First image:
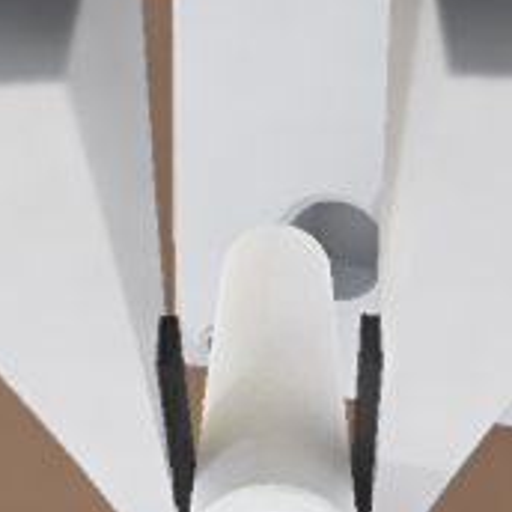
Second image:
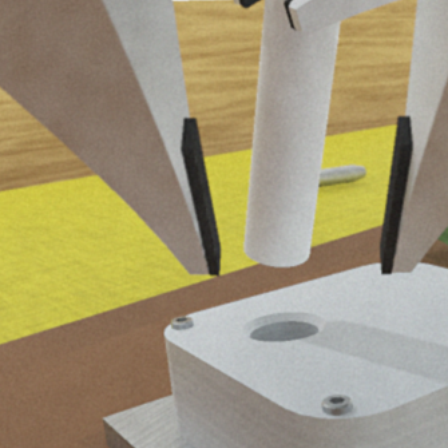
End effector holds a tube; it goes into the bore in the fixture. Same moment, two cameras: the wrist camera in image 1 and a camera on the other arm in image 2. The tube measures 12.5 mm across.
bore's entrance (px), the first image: x=333, y=254
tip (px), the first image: x=276, y=275
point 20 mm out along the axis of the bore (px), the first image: x=285, y=311
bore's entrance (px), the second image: x=283, y=326
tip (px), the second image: x=276, y=250
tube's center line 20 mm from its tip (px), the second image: x=287, y=151
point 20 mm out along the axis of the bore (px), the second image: x=274, y=224
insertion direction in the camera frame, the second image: [0.07, 0.95, 0.29]
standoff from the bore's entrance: 14.1 mm
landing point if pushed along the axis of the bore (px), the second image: x=282, y=320
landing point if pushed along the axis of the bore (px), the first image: x=310, y=238
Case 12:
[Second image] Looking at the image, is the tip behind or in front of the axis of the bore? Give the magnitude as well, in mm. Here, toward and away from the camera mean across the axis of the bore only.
3.5 mm behind
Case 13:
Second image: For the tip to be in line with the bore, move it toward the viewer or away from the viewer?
toward
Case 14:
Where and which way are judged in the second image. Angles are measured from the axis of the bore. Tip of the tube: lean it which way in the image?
Right
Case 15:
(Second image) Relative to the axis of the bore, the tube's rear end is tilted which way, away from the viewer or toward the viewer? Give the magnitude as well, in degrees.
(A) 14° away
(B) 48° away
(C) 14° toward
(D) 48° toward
C
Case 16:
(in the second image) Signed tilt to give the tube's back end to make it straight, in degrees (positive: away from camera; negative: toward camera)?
+14°
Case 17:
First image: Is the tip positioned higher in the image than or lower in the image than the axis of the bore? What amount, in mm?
1.8 mm higher
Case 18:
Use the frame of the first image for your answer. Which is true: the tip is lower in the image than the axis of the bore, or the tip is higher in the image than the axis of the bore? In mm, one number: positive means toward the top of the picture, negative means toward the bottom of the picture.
1.8
